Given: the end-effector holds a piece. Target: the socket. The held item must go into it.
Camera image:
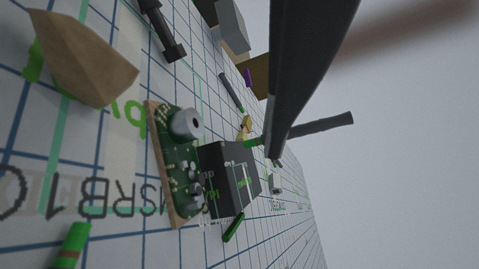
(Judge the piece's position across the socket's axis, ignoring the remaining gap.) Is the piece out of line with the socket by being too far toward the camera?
No
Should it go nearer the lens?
Yes
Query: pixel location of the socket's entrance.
(195, 122)
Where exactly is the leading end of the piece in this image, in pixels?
(244, 144)
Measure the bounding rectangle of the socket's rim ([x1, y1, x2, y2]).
[192, 117, 198, 128]
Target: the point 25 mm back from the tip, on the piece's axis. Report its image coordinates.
(281, 135)
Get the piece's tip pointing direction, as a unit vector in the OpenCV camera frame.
[-0.92, 0.25, 0.31]
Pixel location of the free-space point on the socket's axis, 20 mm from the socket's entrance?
(226, 113)
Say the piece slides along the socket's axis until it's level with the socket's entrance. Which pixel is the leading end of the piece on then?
(219, 151)
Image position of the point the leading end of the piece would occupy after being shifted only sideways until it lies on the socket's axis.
(224, 113)
